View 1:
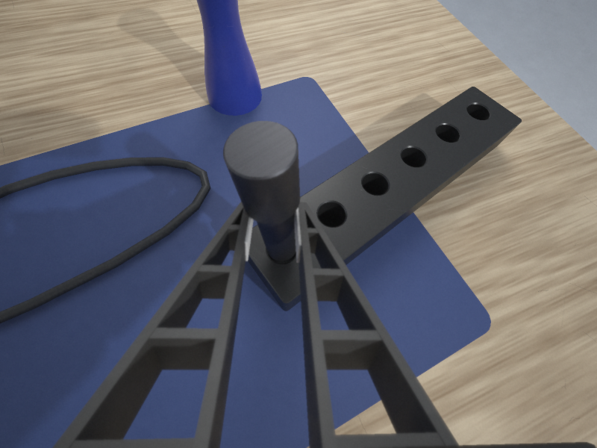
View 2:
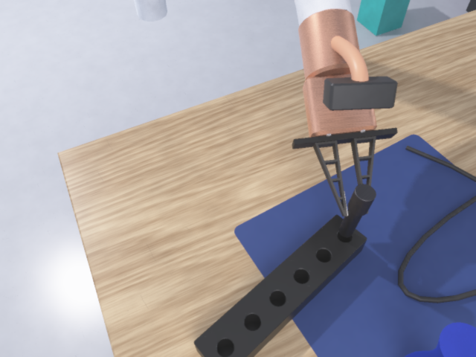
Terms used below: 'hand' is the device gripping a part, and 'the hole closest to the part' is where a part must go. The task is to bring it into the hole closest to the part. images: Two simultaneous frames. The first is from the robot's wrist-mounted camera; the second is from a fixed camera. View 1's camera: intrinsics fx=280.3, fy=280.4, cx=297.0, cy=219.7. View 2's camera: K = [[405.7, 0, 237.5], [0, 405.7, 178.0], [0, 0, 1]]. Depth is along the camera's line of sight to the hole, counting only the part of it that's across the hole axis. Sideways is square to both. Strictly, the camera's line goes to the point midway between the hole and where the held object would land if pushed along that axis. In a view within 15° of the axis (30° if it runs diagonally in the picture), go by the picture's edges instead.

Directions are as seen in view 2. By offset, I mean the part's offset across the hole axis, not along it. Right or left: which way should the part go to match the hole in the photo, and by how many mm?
Right, 1 mm
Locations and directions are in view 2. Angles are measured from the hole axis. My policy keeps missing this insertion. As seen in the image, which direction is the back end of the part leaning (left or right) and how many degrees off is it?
Right, 4 degrees
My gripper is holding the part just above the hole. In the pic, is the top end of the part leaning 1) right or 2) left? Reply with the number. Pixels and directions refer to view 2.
1
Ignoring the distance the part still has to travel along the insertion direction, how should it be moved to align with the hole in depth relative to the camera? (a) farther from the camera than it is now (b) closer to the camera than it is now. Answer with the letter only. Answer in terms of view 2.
b
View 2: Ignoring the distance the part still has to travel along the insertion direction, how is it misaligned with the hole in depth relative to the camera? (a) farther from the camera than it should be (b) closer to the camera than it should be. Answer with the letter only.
a
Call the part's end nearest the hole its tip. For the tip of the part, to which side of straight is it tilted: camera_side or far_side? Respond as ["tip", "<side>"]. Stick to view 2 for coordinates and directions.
["tip", "camera_side"]
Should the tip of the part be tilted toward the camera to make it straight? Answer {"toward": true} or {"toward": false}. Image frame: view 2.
{"toward": false}
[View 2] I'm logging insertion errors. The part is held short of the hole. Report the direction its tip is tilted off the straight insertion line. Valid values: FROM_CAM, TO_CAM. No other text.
TO_CAM
